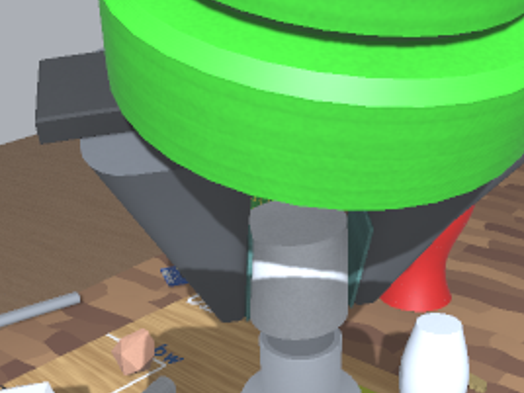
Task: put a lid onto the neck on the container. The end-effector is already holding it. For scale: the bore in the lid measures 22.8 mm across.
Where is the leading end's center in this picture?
(298, 311)
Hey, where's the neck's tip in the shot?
(300, 335)
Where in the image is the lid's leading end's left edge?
(249, 313)
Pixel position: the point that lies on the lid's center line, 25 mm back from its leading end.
(294, 227)
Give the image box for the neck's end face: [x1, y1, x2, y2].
[261, 313, 340, 359]
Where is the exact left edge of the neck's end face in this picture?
(260, 336)
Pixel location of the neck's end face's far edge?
(300, 313)
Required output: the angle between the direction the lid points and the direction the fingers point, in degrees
24°
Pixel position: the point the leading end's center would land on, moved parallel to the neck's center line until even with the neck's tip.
(299, 332)
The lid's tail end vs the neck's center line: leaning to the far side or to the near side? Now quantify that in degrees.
0°
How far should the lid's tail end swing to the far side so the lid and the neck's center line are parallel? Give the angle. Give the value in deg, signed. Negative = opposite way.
0
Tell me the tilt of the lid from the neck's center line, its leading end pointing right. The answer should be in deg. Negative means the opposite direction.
2
